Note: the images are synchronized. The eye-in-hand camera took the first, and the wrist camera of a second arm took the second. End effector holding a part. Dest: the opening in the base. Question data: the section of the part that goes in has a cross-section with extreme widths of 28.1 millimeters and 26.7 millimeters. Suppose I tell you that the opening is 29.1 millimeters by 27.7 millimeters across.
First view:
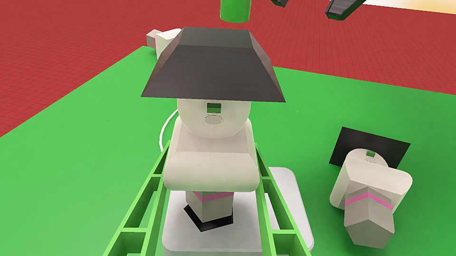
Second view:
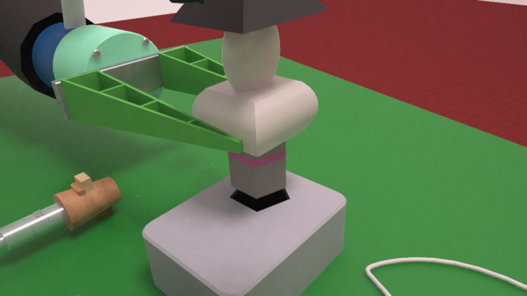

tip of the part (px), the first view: (211, 203)
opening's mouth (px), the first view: (210, 209)
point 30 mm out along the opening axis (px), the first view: (211, 174)
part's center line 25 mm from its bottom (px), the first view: (211, 173)
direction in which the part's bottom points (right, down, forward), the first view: [-0.06, 0.81, 0.59]
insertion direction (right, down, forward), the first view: [-0.06, 0.81, 0.59]
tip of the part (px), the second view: (259, 182)
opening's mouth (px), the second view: (260, 192)
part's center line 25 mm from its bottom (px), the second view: (257, 140)
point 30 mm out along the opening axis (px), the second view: (257, 141)
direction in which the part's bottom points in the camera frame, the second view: [0.04, 0.88, 0.48]
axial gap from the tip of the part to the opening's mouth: 5.9 mm
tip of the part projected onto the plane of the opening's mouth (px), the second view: (260, 192)
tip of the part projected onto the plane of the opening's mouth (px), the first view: (210, 209)
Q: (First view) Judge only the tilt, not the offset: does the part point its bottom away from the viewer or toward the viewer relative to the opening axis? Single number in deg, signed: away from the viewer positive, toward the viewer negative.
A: 0
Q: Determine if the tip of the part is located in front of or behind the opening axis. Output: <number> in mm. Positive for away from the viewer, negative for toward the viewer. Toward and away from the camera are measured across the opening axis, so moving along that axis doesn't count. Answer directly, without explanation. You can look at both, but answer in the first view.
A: -0.4
